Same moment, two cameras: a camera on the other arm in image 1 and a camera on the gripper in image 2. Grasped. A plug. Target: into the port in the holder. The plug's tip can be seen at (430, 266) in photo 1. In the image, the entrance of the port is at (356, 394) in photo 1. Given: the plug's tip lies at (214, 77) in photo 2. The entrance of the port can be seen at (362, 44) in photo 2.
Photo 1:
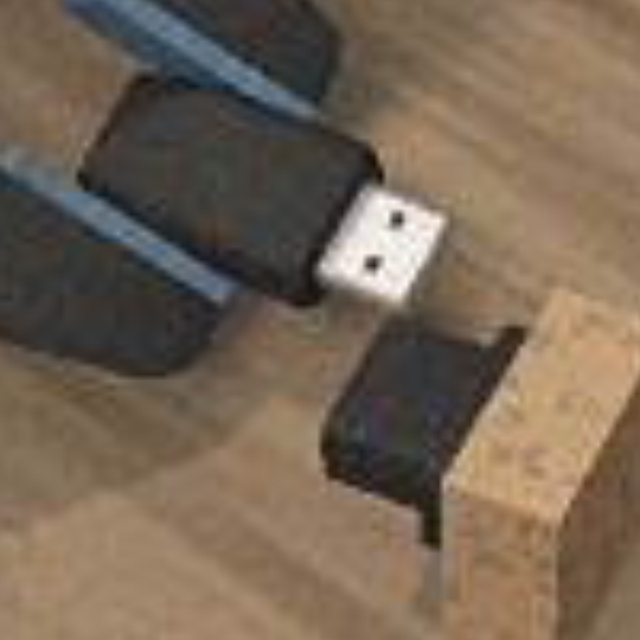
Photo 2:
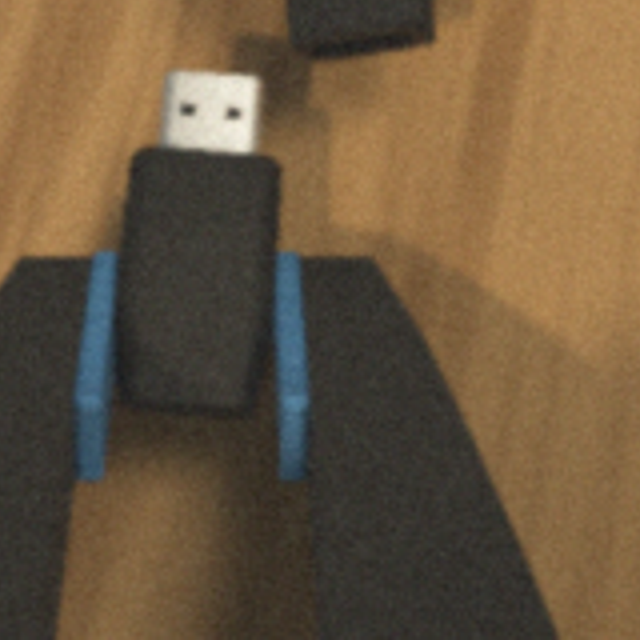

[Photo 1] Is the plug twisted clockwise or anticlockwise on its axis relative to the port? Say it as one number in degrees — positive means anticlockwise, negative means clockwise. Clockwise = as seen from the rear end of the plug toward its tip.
-21.5
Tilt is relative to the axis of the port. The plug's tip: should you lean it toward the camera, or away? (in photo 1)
away
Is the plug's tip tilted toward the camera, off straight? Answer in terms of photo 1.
Yes.
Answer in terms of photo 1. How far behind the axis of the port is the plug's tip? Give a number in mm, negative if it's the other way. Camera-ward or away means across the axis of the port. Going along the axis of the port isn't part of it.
8.7
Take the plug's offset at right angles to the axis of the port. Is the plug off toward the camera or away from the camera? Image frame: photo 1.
away from the camera
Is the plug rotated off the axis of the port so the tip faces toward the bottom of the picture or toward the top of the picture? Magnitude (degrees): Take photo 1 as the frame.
3.9° down
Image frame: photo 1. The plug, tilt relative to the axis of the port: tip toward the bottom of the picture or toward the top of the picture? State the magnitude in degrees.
3.9° down
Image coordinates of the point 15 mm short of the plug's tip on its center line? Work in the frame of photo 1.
(244, 189)
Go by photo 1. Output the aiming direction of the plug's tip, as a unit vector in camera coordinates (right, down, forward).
[0.88, 0.35, -0.31]
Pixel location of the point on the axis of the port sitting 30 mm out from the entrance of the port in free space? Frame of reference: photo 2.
(381, 449)
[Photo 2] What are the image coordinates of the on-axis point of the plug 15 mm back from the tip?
(198, 263)
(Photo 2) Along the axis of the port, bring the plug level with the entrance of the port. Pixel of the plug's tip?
(214, 69)
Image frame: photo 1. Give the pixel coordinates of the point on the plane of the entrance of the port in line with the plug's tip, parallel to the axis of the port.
(438, 269)
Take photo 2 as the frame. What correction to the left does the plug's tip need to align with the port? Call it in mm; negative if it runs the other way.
-12.1
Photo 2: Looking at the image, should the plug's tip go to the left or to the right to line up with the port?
right
